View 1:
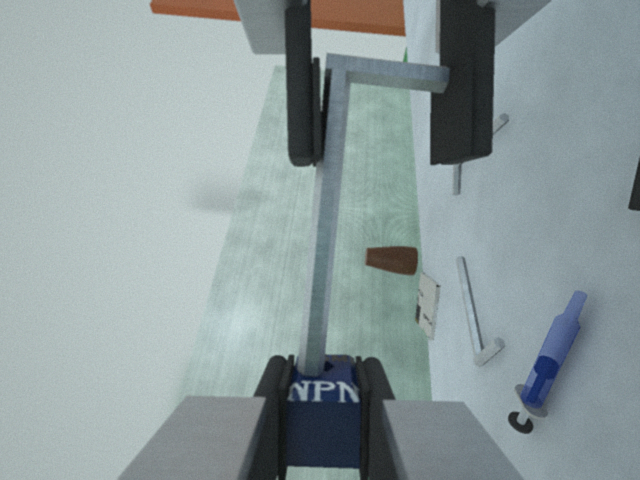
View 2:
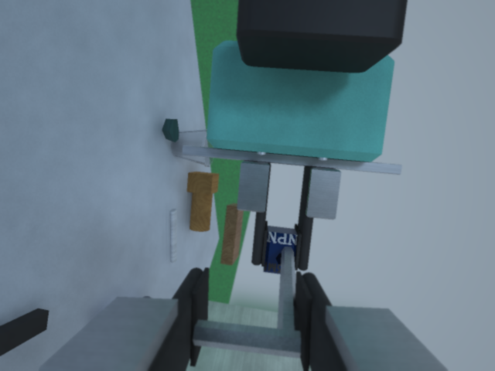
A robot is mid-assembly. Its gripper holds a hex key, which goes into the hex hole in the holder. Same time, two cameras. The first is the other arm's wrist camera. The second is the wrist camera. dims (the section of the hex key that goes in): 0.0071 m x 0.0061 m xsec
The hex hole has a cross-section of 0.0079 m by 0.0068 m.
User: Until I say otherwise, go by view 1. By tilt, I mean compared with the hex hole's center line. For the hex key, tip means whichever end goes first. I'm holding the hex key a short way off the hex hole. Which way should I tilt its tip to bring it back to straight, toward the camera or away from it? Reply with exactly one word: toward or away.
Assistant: away

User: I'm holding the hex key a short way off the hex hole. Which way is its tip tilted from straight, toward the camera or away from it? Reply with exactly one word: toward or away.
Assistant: toward

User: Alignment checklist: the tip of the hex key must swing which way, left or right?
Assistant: right

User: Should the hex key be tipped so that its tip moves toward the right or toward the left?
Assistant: Its tip should move toward the right.

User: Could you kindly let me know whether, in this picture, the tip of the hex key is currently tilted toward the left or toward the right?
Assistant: The tip is tilted toward the left.

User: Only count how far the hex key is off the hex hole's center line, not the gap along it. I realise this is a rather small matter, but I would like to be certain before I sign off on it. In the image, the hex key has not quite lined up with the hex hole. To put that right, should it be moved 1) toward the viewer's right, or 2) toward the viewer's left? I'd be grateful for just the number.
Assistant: 1

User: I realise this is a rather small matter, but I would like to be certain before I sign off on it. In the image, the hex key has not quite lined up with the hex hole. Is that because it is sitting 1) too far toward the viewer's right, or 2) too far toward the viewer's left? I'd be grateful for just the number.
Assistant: 2

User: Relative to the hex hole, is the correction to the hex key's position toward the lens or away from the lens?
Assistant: Away from the lens

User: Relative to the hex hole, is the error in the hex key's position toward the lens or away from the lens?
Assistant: Toward the lens
